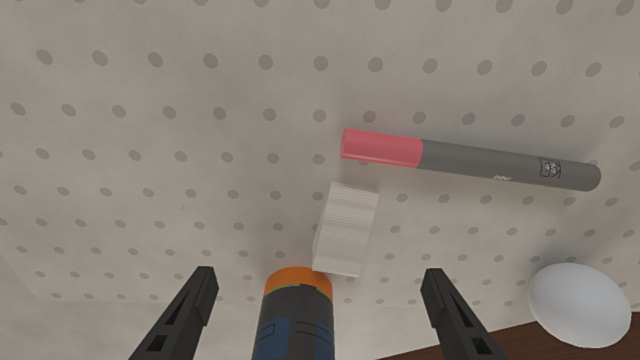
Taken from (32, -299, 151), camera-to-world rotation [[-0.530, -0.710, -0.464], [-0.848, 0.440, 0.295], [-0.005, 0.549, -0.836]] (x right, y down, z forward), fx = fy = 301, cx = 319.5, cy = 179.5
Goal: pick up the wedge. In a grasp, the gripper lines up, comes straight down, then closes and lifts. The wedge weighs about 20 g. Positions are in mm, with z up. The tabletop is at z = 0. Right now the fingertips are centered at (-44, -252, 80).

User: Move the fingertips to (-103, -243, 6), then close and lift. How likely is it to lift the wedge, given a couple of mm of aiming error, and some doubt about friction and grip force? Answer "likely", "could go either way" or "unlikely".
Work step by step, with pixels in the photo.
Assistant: Open fingertips: (301, 240) and (412, 241)
Their height above the table: 6 mm
Way in: clear.
The fingers overlap it by 18 mm from their tips.
Width at the pads: 29 mm
Once gripped, the pads press on it head-on.
Weight: about 20 g
Center of mass: (341, 234), 8 mm horizontally from the middle of where it's gripped
The pads can hold that.
Answer: likely

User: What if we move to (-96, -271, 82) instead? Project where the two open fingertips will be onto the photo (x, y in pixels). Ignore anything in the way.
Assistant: (336, 335) and (514, 337)

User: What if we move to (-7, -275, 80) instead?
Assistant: (189, 175) and (453, 177)

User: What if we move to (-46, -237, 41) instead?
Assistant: (221, 224) and (374, 225)

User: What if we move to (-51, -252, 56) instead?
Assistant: (243, 241) and (413, 242)

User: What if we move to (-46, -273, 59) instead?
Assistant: (276, 217) and (460, 219)

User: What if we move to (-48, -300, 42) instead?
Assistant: (334, 171) and (508, 172)
